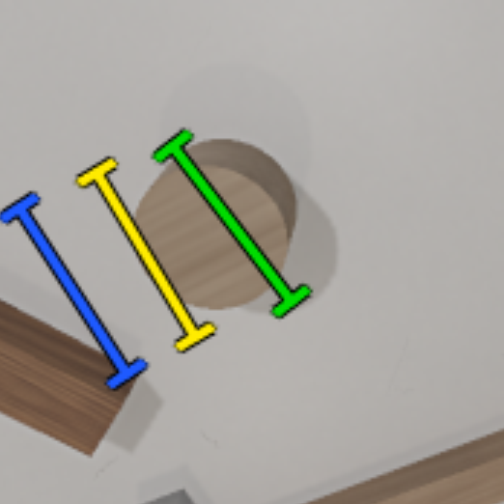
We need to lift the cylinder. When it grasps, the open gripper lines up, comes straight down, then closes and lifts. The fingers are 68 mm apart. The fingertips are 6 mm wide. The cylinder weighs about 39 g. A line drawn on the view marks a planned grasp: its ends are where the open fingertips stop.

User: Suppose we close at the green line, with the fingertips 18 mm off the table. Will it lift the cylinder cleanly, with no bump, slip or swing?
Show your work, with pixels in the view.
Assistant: Open fingertips: (172, 146) and (291, 301)
Way in: clear.
The fingers overlap it by 14 mm from their tips.
Width at the pads: 50 mm
Once gripped, the pads press on it head-on.
Weight: about 39 g
Center of mass: (219, 222), 4 mm horizontally from the middle of where it's gripped
The pads can hold that.
Answer: Yes
